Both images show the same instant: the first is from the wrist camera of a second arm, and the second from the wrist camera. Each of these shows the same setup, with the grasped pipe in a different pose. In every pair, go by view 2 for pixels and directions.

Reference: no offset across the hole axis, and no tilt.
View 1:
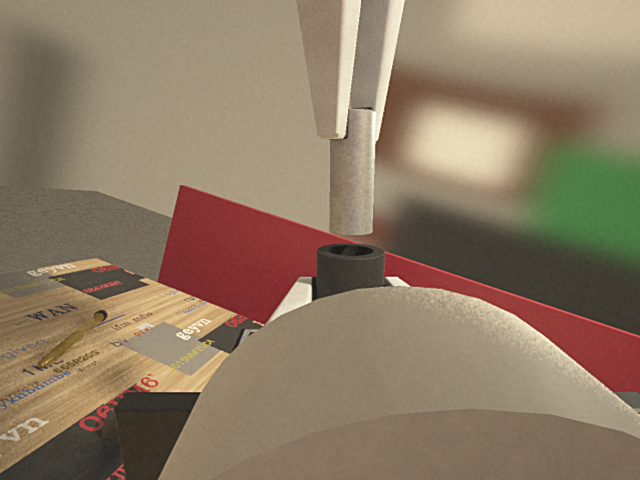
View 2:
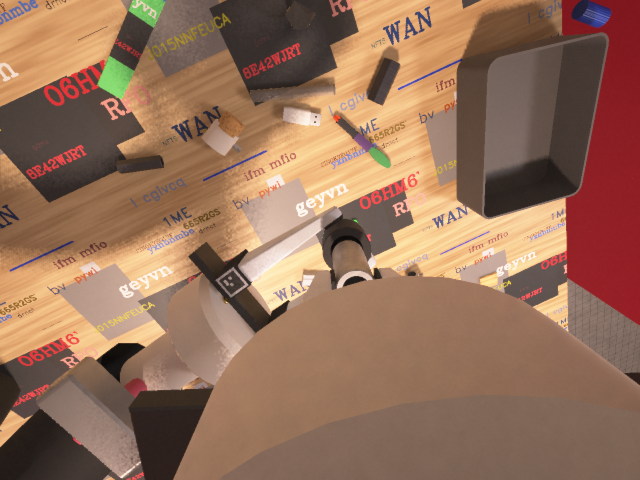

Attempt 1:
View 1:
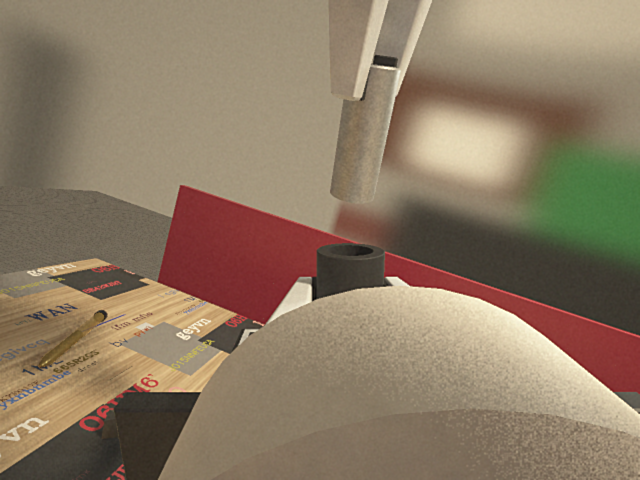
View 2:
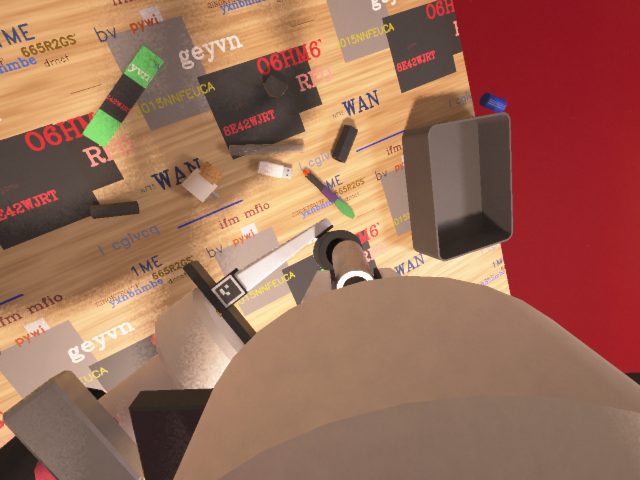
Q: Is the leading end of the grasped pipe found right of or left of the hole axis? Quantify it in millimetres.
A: left, 1.5 mm
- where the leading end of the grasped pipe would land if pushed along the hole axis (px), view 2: [338, 254]
